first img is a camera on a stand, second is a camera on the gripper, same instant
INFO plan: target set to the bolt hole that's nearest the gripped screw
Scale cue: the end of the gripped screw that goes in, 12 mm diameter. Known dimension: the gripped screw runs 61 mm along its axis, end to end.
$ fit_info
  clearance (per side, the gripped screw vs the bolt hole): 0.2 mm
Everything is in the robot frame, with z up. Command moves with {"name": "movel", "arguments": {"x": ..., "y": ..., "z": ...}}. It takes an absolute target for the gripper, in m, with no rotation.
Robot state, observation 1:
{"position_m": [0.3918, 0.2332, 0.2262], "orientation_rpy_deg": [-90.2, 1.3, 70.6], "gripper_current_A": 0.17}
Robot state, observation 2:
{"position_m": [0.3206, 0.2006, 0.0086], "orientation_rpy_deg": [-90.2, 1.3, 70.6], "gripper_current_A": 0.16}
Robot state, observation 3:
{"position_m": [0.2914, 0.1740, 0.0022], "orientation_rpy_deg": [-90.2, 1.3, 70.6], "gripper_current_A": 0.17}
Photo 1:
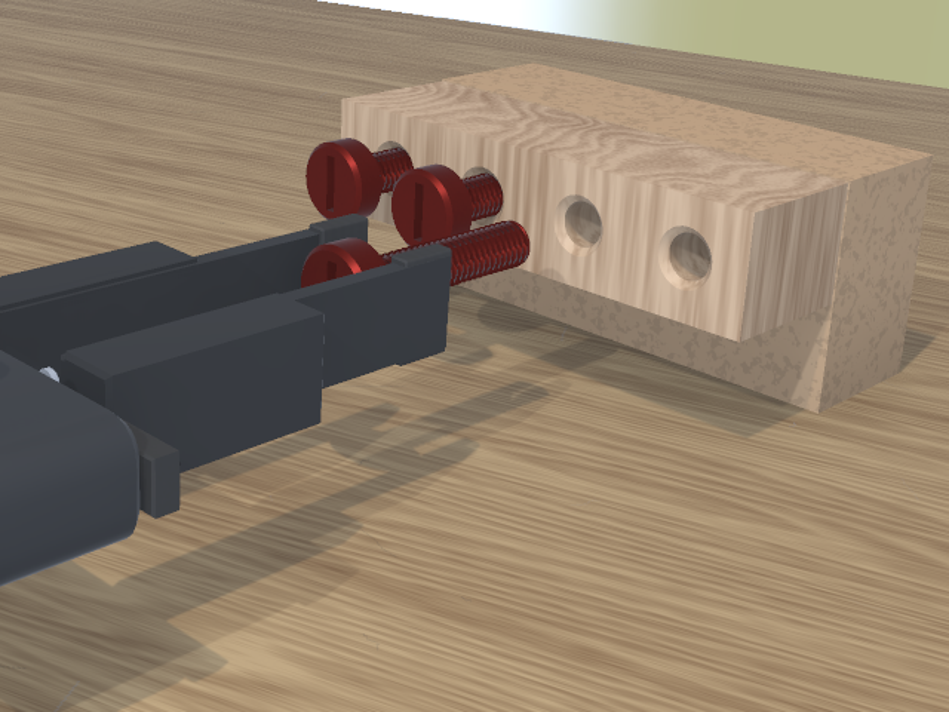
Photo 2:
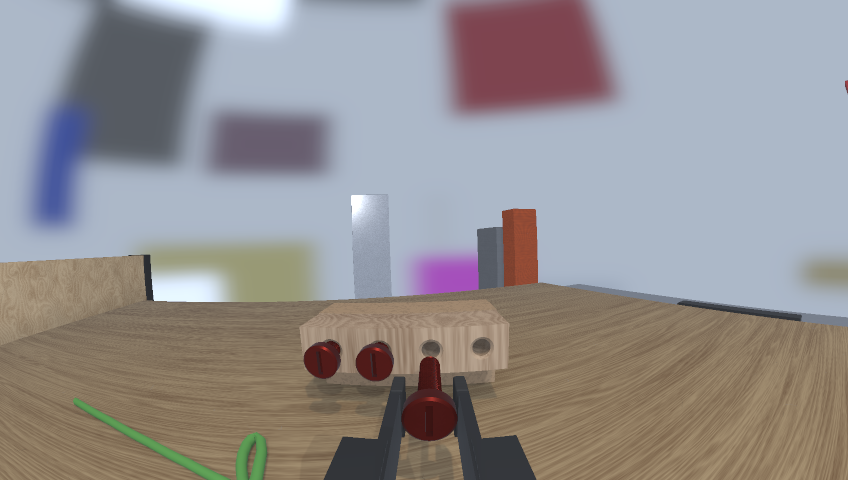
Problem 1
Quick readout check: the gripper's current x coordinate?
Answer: 0.2914
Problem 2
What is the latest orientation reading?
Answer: [-90.2, 1.3, 70.6]
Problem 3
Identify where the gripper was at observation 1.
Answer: [0.3918, 0.2332, 0.2262]
